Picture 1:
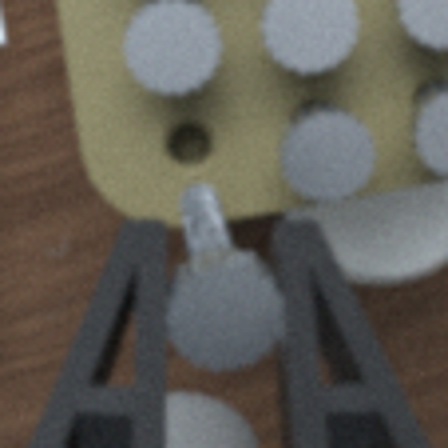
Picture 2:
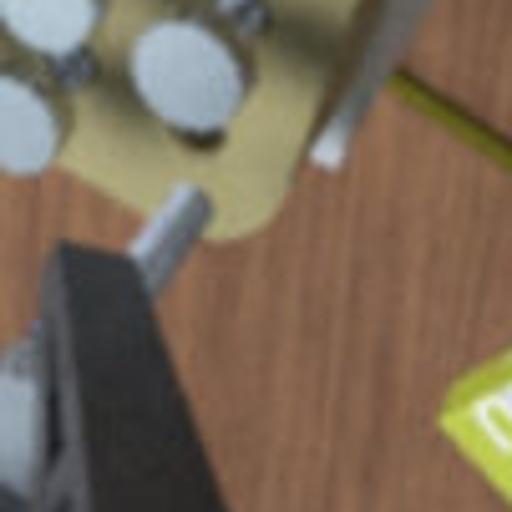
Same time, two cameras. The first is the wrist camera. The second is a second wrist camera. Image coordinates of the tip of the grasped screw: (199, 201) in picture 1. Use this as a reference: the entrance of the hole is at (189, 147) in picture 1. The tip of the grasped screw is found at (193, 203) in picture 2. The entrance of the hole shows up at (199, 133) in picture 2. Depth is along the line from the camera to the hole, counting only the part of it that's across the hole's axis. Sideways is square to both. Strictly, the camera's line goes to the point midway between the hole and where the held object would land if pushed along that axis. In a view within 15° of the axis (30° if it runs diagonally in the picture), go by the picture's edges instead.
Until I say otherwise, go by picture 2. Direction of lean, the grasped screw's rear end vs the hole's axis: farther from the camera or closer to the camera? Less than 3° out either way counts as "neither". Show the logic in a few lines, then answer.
If it were straight, the grasped screw would be seen about 41° from end-on
It's seen about 39° from end-on
Its rear end leans 41 - 39 = 2° closer to the camera, so its tip points farther from the camera
So: neither
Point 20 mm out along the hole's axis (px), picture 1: (193, 192)
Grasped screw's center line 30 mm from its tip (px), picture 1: (219, 290)
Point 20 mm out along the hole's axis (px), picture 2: (123, 233)
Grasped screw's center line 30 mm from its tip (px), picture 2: (65, 382)
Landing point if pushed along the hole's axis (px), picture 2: (232, 149)
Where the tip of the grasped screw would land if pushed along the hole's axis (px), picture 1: (196, 175)
